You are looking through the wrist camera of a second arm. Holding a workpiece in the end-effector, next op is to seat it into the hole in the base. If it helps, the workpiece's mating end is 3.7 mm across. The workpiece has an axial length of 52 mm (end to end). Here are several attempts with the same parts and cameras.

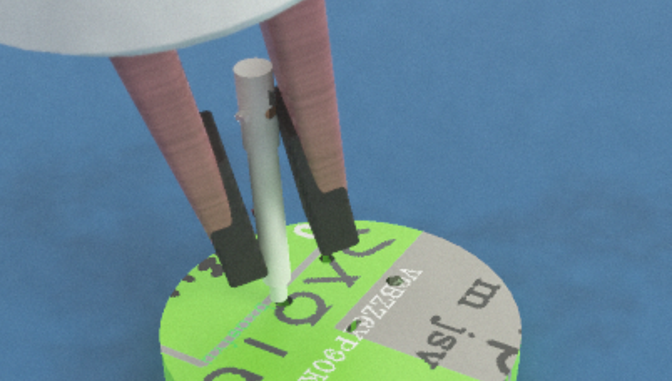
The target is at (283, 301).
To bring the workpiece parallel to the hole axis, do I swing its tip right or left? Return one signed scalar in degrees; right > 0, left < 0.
-2
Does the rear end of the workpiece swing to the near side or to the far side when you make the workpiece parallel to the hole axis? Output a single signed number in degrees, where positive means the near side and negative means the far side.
-1
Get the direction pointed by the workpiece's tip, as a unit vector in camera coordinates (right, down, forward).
[0.05, 0.73, 0.69]
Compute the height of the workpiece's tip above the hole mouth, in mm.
1 mm

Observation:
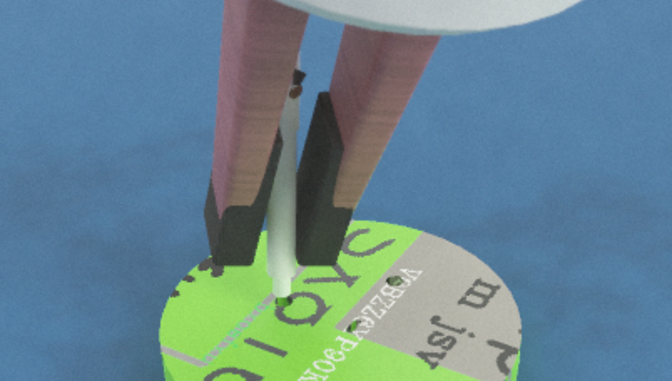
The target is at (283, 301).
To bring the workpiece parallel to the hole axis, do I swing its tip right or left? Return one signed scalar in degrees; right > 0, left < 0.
3
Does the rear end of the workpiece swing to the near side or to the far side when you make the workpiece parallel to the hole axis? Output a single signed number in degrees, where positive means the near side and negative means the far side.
5
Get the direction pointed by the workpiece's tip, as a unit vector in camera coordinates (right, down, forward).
[-0.03, 0.80, 0.59]
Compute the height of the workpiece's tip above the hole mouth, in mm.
3 mm

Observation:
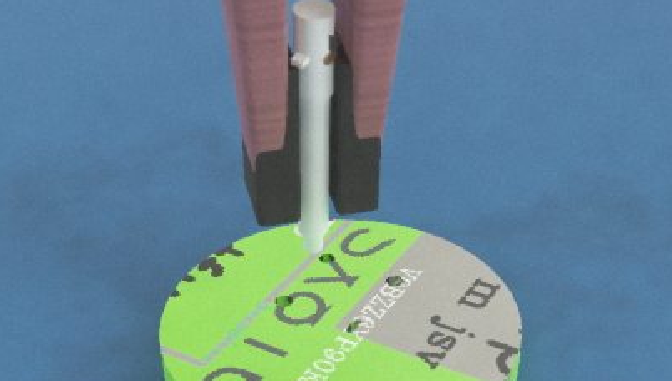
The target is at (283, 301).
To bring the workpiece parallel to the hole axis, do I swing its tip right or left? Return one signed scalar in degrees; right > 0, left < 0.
2
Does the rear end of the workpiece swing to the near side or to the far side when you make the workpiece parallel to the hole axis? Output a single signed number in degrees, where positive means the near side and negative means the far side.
-6
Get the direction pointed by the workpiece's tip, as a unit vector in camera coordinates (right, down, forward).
[-0.03, 0.66, 0.75]
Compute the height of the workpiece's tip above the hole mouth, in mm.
17 mm

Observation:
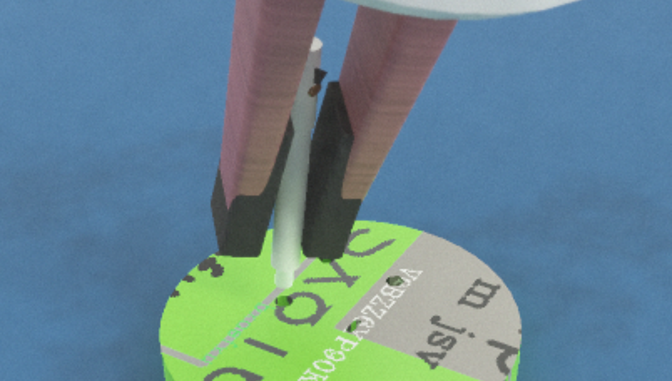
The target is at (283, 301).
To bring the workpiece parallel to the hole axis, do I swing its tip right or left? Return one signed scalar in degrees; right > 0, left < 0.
6
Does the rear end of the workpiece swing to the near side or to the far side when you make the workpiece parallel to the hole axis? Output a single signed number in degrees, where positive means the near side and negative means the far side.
1
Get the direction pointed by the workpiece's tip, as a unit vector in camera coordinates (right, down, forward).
[-0.10, 0.76, 0.65]
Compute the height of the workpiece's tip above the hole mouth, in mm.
6 mm

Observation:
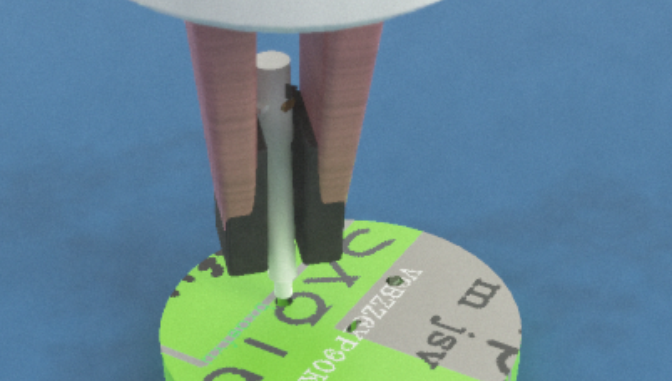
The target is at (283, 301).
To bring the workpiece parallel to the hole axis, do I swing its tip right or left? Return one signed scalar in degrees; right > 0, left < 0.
0
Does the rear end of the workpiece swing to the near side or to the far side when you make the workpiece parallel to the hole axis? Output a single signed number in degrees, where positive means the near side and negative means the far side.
0
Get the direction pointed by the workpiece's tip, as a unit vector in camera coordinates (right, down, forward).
[0.00, 0.74, 0.67]
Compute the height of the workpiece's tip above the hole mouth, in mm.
2 mm

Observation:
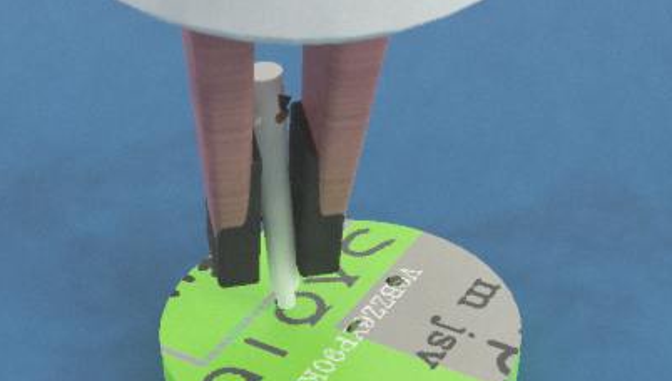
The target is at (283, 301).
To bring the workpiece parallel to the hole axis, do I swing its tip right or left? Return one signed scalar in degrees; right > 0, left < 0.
-2
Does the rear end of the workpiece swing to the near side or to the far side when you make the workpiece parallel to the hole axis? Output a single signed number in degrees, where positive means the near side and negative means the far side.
0
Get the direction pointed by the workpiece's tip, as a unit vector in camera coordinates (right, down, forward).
[0.04, 0.74, 0.68]
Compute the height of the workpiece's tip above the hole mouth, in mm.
2 mm

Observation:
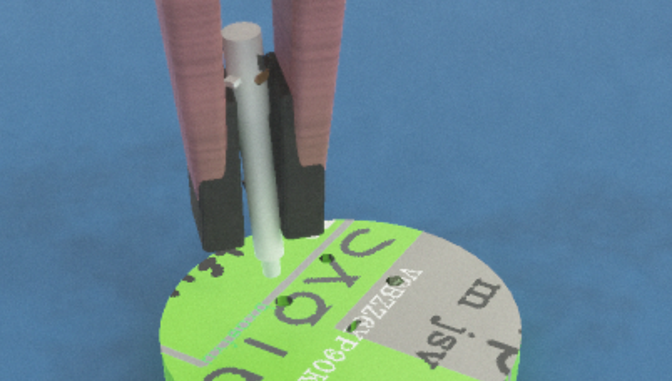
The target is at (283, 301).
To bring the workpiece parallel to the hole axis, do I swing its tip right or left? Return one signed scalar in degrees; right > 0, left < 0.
-3
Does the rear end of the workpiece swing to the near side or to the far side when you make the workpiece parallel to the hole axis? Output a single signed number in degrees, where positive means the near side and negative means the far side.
-1
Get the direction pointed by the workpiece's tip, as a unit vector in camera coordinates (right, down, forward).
[0.06, 0.73, 0.68]
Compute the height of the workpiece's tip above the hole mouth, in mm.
9 mm
